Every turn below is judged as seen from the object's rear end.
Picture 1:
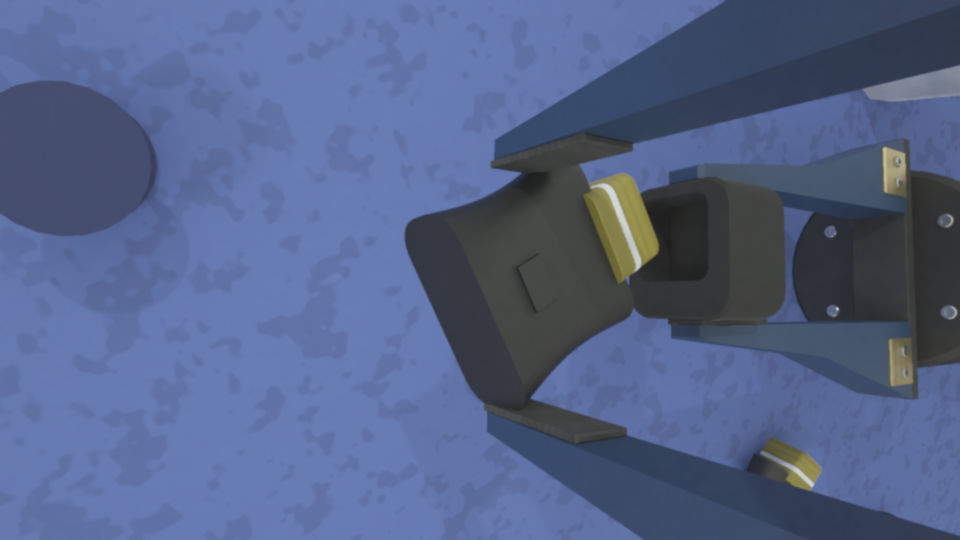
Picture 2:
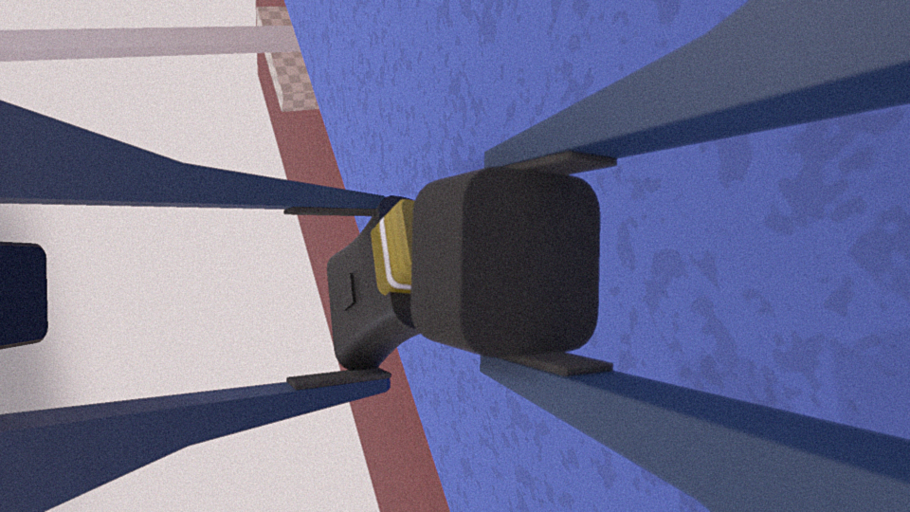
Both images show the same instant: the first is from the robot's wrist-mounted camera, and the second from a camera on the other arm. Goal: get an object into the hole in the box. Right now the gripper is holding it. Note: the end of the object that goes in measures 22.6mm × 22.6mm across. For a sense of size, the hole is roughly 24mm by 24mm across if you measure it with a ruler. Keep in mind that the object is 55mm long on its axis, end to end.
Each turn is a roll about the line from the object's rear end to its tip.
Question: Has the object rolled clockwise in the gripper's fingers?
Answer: no
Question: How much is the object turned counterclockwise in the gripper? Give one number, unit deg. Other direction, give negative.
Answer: 7.9
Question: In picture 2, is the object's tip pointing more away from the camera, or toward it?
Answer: toward
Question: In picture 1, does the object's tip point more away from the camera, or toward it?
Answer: away
